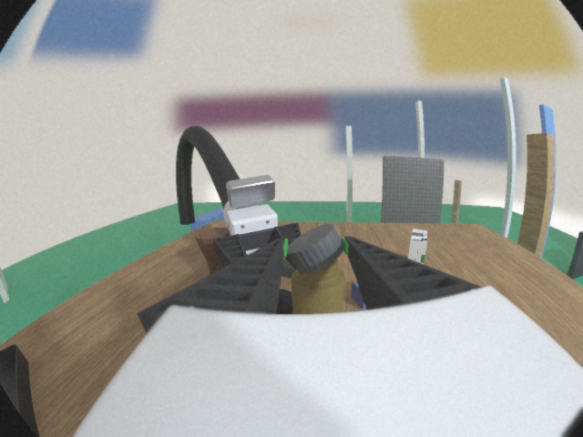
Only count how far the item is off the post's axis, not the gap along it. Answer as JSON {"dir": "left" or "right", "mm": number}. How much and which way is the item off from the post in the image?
{"dir": "right", "mm": 1.7}
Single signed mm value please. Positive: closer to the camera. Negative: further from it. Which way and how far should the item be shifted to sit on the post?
-17.0
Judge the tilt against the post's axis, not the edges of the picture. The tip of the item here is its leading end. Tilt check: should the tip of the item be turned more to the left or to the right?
left
